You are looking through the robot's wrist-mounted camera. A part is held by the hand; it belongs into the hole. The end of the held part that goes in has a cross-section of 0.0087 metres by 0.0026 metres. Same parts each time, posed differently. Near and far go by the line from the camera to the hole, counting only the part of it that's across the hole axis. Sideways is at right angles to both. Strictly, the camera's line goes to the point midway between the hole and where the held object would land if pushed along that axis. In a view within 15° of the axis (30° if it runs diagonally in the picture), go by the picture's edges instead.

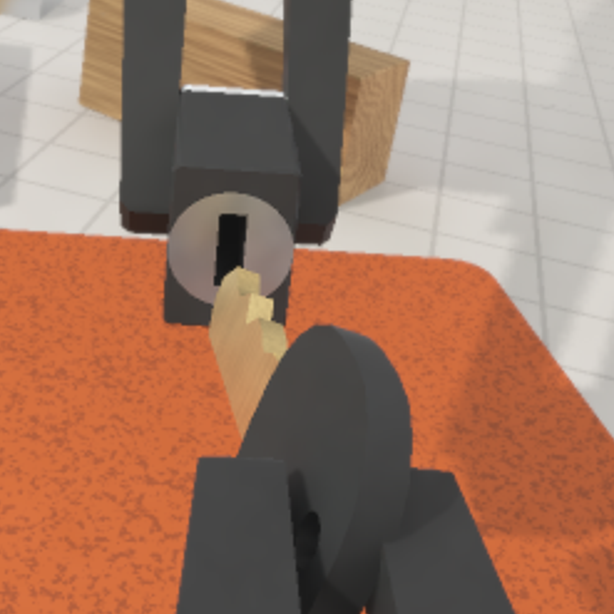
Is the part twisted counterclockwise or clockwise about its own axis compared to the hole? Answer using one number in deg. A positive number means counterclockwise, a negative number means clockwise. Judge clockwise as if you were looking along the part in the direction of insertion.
-19
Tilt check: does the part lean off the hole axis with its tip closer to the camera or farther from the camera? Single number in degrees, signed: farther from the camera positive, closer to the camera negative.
+4
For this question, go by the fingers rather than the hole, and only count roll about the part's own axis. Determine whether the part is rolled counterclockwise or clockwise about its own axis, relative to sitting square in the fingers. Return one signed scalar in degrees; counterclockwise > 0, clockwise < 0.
-18
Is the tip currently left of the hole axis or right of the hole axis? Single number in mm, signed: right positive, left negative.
-0.2
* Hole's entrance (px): (230, 250)

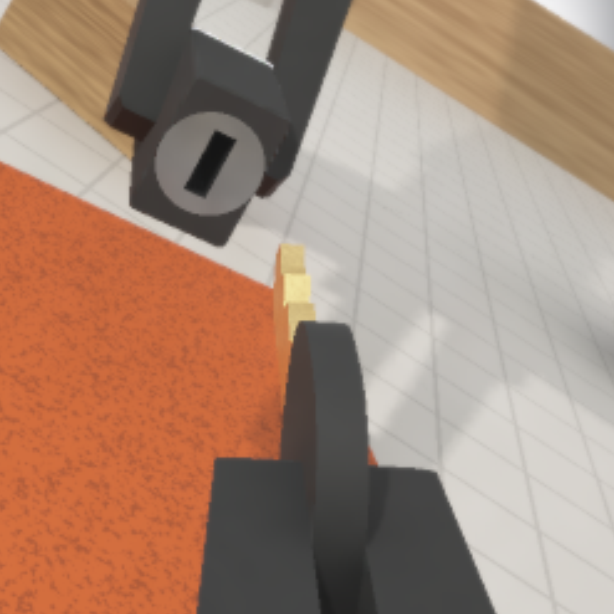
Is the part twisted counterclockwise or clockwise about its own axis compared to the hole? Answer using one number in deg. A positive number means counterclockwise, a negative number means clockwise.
+23
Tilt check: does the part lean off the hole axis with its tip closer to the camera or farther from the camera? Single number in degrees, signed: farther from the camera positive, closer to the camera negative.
-2
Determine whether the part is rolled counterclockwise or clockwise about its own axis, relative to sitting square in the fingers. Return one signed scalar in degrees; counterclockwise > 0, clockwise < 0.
0
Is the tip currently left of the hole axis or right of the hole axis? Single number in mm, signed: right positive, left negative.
+7.0
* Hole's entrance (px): (210, 164)

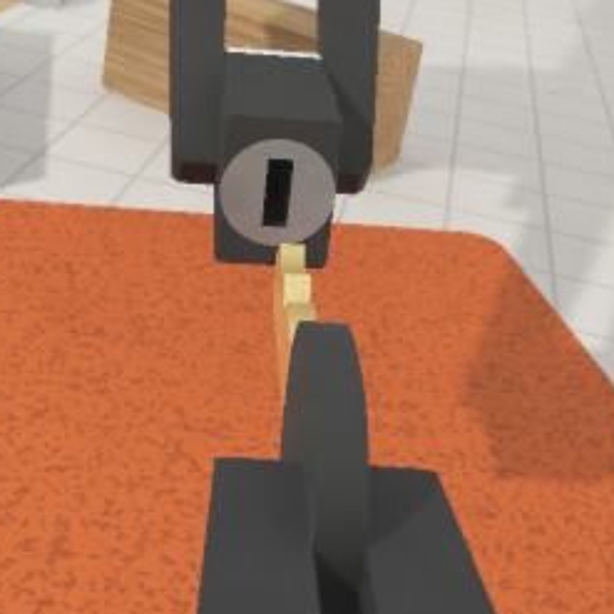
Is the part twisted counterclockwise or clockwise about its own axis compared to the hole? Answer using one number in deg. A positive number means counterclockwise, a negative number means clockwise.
0
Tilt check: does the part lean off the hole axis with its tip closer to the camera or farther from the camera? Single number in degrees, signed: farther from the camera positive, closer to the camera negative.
0
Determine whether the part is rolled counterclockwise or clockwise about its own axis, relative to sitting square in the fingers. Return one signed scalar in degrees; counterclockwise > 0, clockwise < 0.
0
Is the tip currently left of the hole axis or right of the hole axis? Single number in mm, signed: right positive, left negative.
0.0
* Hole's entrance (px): (277, 193)

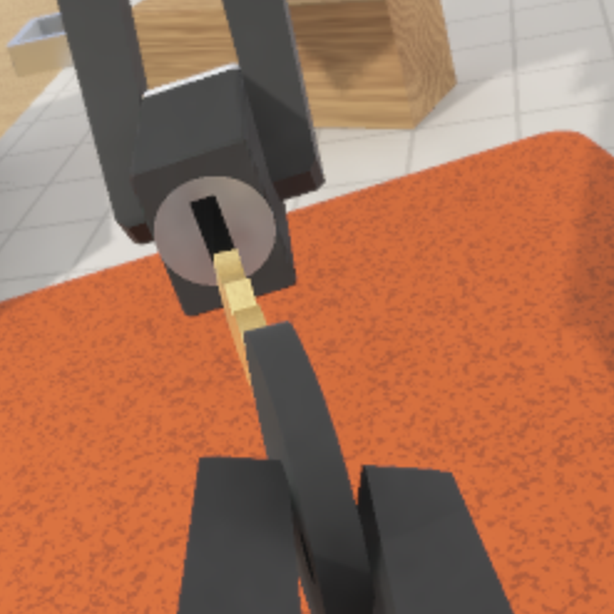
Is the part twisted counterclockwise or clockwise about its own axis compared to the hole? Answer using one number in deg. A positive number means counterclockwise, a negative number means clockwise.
-8
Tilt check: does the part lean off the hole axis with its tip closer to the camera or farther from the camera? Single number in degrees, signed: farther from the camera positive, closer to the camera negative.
+2
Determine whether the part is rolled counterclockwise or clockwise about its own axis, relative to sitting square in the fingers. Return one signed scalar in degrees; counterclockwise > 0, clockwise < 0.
+15
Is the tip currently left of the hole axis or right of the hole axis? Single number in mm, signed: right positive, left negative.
+1.3
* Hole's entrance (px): (214, 231)

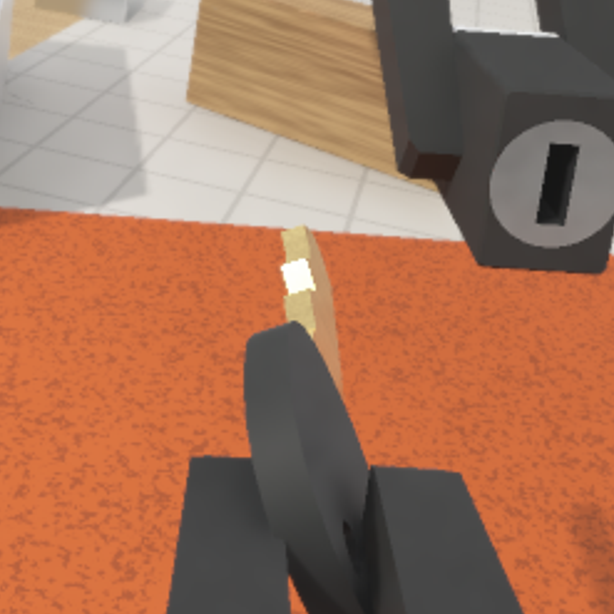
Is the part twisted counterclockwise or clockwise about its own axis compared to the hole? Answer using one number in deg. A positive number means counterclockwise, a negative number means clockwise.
+27
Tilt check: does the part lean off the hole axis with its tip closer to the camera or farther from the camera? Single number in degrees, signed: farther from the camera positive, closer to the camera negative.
-4
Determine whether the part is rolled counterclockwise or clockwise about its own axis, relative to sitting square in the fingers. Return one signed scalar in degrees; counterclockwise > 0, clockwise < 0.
+27
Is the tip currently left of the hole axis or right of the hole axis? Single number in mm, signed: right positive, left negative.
-27.3
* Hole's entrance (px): (557, 184)

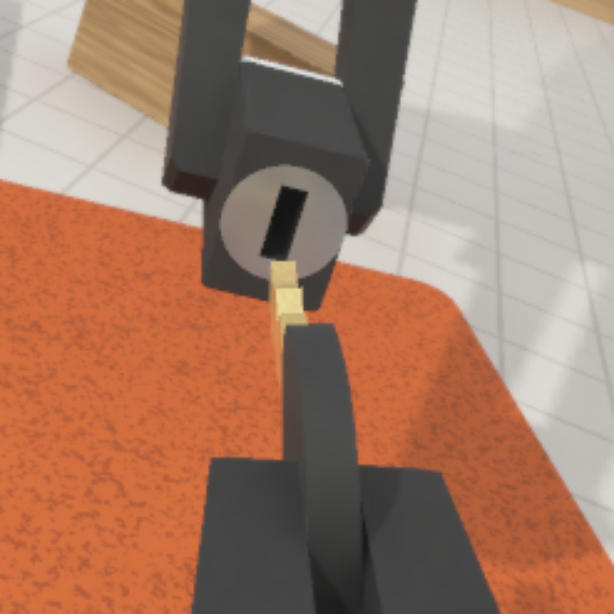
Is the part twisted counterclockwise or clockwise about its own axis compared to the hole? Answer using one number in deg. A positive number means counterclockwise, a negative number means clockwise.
+16
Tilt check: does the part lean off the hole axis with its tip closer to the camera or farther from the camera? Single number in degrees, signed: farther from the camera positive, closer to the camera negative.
+3
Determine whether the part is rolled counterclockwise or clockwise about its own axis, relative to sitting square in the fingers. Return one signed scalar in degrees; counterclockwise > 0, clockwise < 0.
+5
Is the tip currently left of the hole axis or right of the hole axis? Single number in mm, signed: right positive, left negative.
-1.1
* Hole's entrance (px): (283, 224)

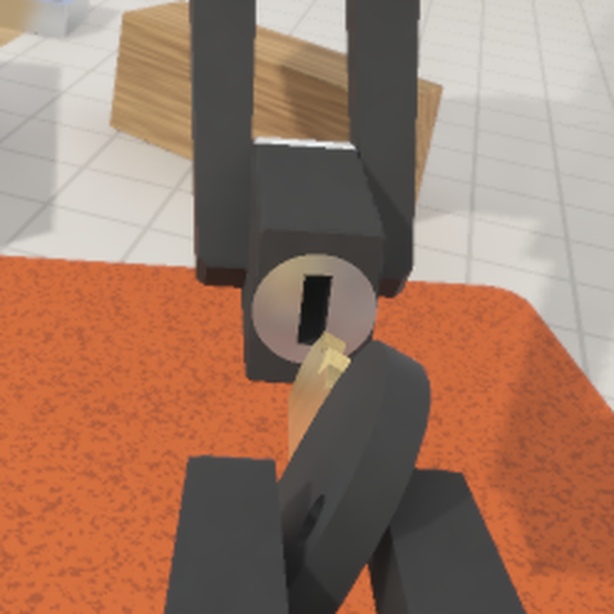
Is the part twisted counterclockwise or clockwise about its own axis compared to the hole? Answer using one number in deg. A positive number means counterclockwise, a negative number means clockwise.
-24
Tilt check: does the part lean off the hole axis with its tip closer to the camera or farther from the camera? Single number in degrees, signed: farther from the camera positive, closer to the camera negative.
+17
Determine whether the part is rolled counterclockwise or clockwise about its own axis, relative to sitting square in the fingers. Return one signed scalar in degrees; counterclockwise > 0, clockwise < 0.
-25
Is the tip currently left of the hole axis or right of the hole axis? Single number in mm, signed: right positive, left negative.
-0.6
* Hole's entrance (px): (314, 310)

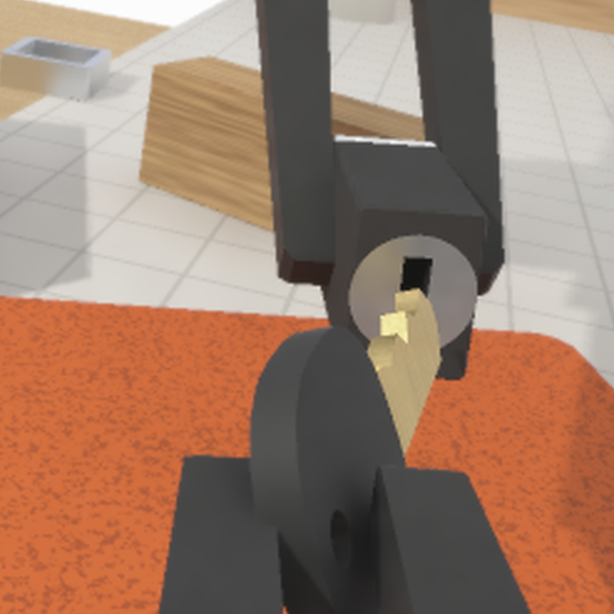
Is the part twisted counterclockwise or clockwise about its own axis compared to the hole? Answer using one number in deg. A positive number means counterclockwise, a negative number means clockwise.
+24
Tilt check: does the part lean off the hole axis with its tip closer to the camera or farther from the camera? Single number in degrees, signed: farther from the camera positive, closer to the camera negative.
+11
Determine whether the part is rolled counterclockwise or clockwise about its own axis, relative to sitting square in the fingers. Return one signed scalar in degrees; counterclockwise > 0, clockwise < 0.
+24
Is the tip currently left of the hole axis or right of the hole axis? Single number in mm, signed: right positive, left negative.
0.0
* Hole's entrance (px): (413, 295)
